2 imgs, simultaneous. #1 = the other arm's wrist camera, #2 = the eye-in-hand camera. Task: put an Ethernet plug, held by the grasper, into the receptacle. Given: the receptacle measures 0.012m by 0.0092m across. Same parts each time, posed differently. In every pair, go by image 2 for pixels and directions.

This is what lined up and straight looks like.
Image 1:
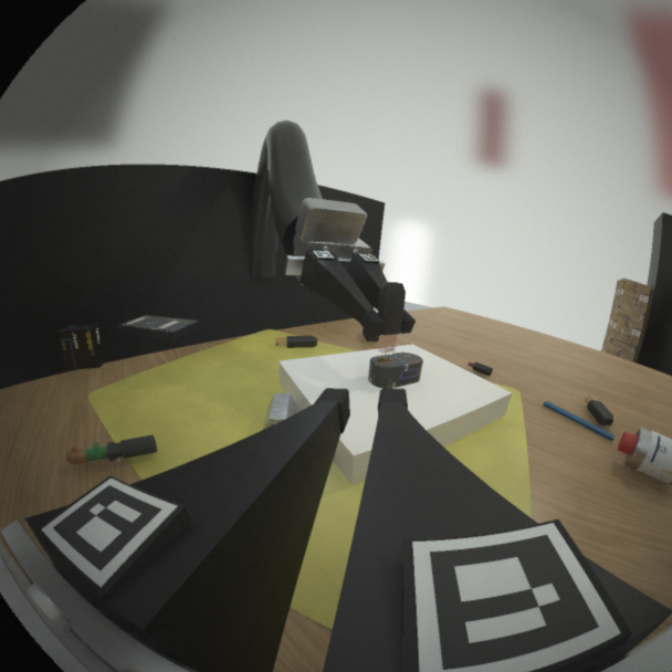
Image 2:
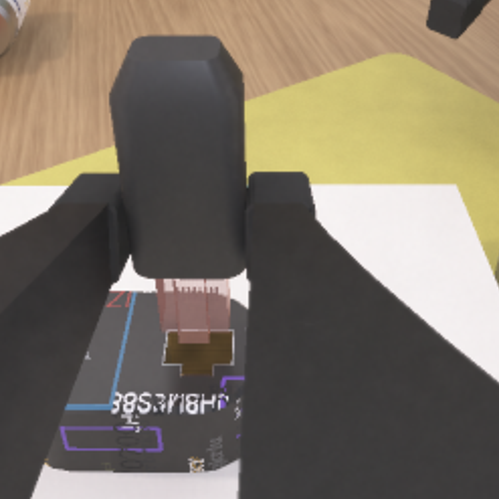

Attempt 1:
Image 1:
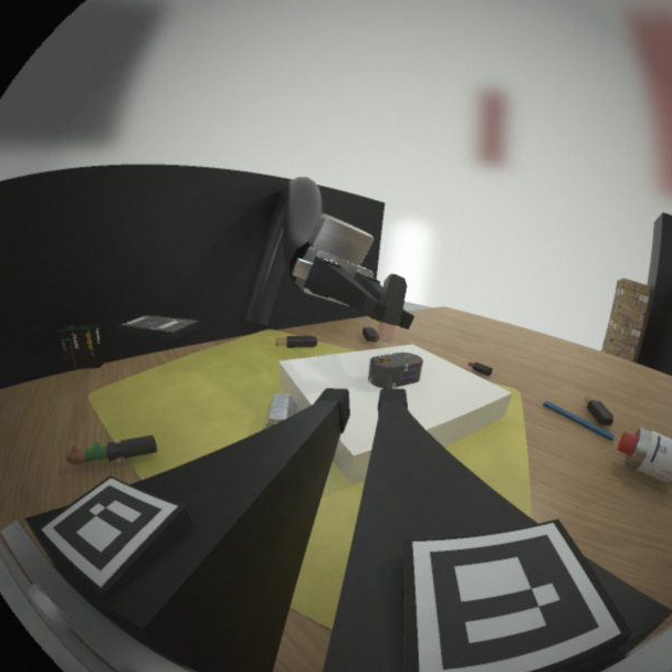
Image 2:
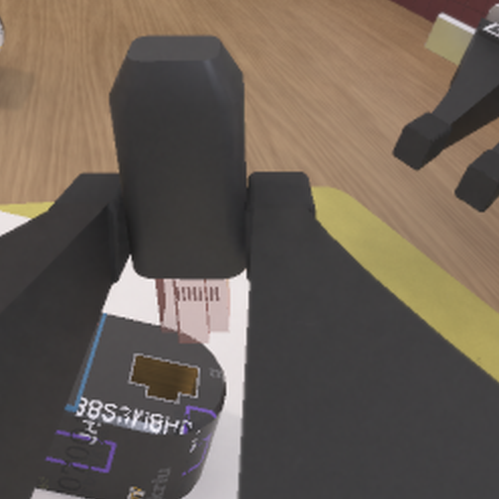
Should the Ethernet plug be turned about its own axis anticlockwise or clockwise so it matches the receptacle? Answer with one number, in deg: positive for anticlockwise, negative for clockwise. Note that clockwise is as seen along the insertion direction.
0
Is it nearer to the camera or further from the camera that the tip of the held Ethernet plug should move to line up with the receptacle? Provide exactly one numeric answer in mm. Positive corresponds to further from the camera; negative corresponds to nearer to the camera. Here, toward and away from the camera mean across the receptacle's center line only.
1.2
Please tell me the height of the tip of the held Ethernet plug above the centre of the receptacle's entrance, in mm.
14.7 mm
